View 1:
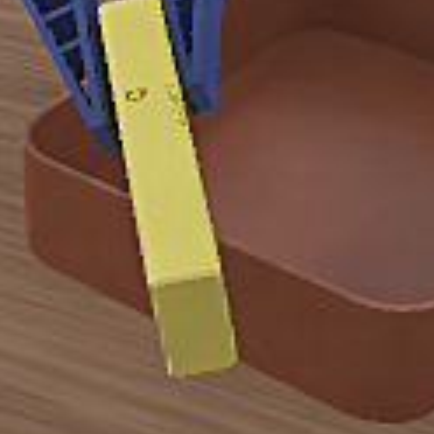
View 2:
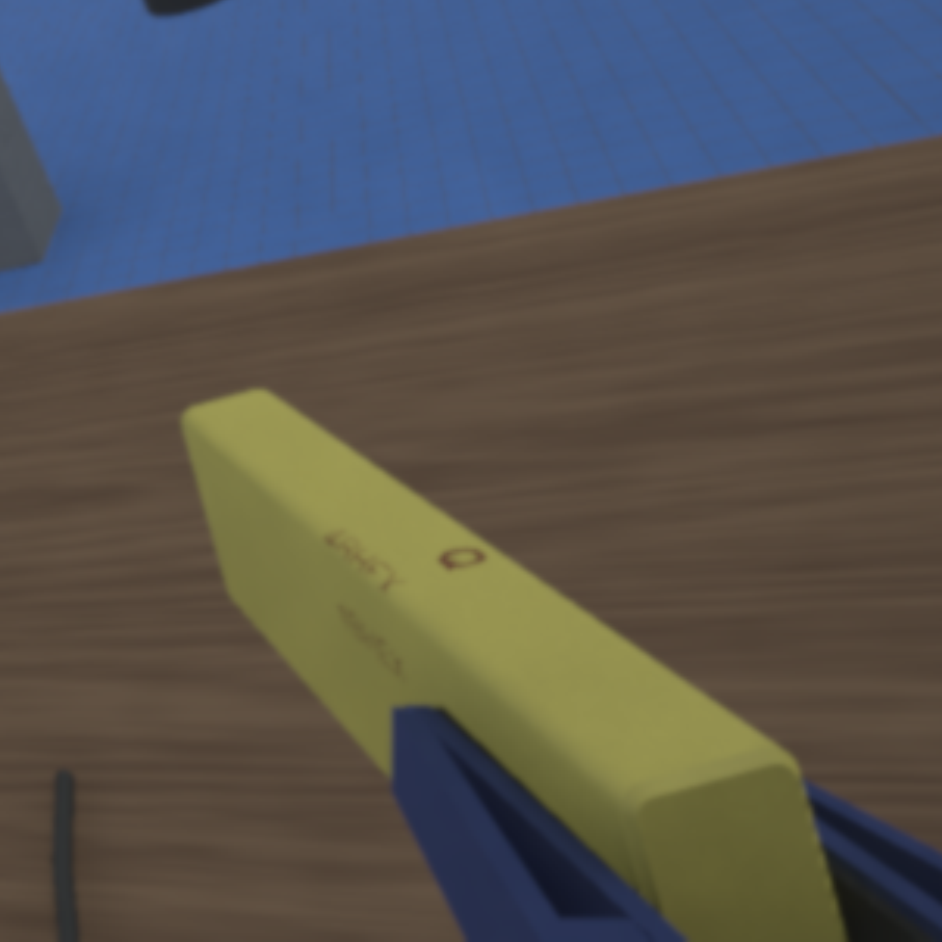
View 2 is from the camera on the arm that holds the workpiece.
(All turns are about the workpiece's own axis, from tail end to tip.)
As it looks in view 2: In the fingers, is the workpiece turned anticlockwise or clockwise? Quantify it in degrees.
anticlockwise, 16 degrees
